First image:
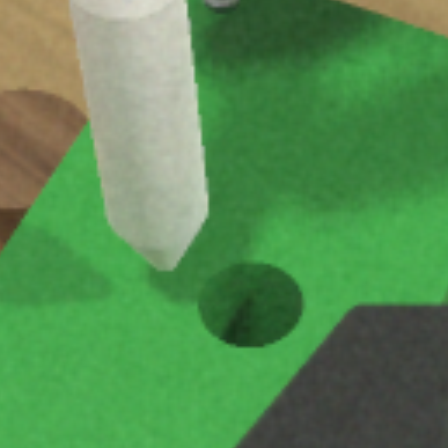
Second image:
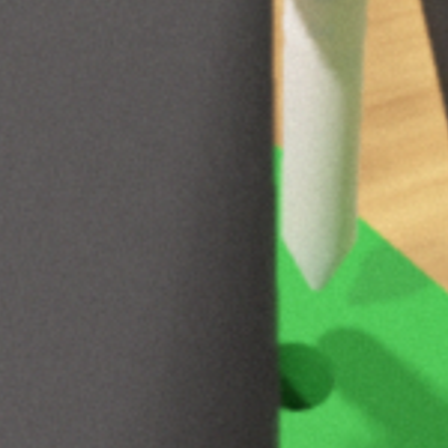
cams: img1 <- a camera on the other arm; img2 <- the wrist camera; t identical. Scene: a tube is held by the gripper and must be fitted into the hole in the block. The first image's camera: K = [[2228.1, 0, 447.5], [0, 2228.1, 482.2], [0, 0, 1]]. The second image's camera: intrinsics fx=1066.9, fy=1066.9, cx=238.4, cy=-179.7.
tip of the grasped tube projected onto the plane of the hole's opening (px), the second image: (316, 329)
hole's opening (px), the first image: (251, 304)
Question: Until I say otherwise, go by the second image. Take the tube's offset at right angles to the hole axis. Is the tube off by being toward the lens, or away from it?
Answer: Away from the lens, 7.7 mm.
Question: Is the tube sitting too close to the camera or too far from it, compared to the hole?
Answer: Too far
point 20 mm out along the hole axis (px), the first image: (240, 183)
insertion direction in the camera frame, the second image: [0.00, 0.93, 0.38]
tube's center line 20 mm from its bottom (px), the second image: (321, 165)
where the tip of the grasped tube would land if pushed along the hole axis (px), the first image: (172, 310)
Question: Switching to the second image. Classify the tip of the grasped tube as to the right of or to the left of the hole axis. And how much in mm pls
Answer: 2.8 mm right
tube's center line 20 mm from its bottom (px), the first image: (146, 132)
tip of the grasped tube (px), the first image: (165, 261)
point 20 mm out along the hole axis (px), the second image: (296, 259)
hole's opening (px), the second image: (294, 375)
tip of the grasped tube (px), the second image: (317, 283)
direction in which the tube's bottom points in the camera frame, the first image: [-0.02, 0.51, 0.86]
